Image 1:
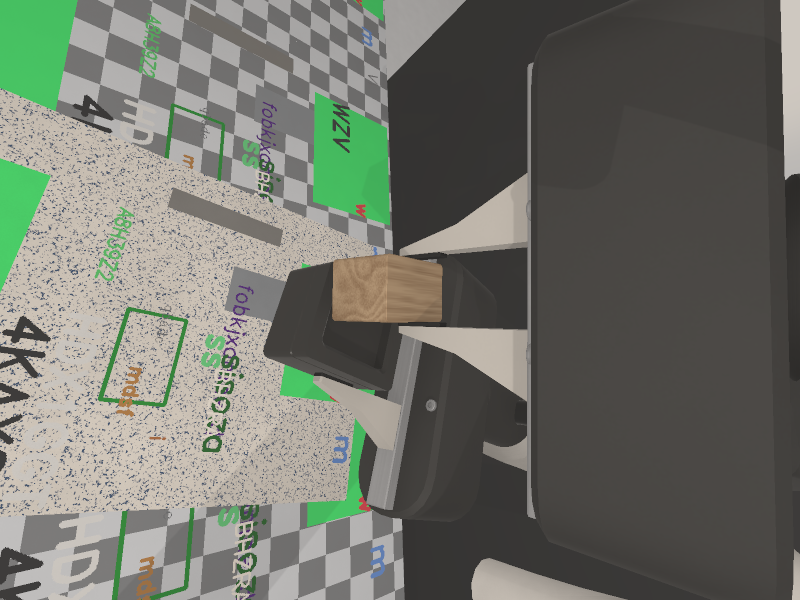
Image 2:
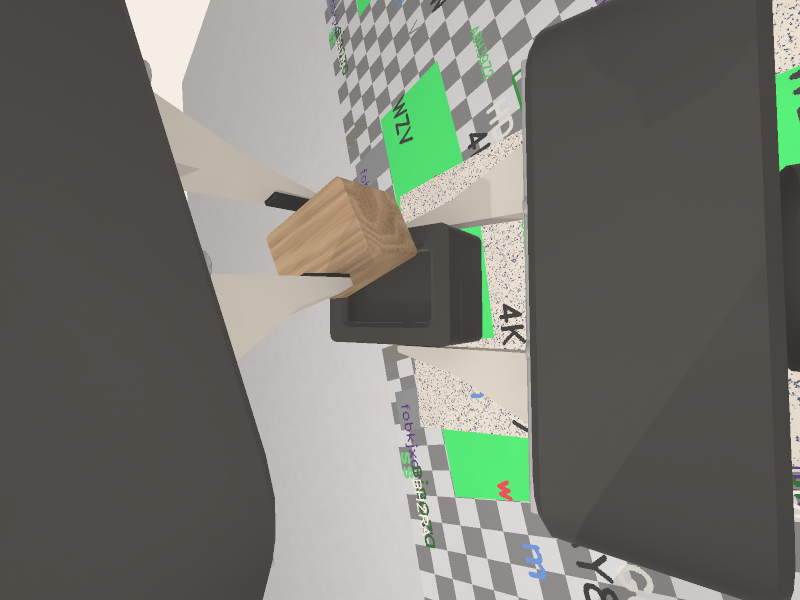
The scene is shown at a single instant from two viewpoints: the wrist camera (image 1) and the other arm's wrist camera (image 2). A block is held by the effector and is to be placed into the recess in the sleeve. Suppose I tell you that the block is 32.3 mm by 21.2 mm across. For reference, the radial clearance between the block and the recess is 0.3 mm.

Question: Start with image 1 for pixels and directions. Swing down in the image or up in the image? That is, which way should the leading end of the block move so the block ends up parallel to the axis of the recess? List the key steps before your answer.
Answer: Leading end at (364, 292)
20 mm back along its center line: (407, 290)
If it were straight, that would be at (407, 286)
The difference has a component of 4.5 px down in the image
At about 2.91 px/mm, that's 4.5 / 2.91 = 1.5 mm
Its back end leans asin(1.5 / 20) = 4° that way, so its leading end points up in the image
Answer: Down
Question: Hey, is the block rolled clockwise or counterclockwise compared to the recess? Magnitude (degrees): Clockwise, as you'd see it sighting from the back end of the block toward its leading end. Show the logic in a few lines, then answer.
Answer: Across its leading end, its midline runs from (364, 320) to (365, 264)
Matched to the recess, that would run from (356, 318) to (372, 267)
So it's rolled about 23° counterclockwise
Answer: Counterclockwise, 23 degrees
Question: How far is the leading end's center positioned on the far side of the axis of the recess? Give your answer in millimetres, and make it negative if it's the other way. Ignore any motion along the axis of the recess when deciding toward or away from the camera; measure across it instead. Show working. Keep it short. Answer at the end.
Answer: Image 1: leading end at (364, 292), recess at (363, 329)
Image 2: leading end at (367, 248), recess at (383, 287)
Let g be the gap along the axis, d the offset away from image 1's camera, and s the offset downward in image 1
s ≈ -13.9 mm
In image 1 it looks 1.1 mm out along the axis: 0.74 g + 0.68 d + 0.04 s = 1.1
In image 2 it looks 6.2 mm out along the axis: 0.61 g - 0.66 d - 0.44 s = 6.2
Solving: g = 1.3 mm, d = 1.0 mm
Answer: 1.0
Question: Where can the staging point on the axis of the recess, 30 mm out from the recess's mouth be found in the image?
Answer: (431, 325)
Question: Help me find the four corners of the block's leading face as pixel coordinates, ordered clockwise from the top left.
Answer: (332, 258), (391, 268), (391, 320), (331, 320)
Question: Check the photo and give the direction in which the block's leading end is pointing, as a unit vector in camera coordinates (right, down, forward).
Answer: [-0.79, 0.01, 0.61]
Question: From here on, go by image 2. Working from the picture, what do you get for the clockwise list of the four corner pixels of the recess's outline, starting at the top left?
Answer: (344, 257), (428, 247), (429, 323), (344, 322)
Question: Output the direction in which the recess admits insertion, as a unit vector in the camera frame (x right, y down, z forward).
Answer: [0.57, 0.02, 0.82]
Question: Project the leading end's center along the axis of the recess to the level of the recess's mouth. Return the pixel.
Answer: (369, 248)
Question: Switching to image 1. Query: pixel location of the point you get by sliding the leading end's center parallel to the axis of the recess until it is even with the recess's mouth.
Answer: (362, 292)
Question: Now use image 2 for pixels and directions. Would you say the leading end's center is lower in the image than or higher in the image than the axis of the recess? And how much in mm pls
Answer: Higher, 11.6 mm
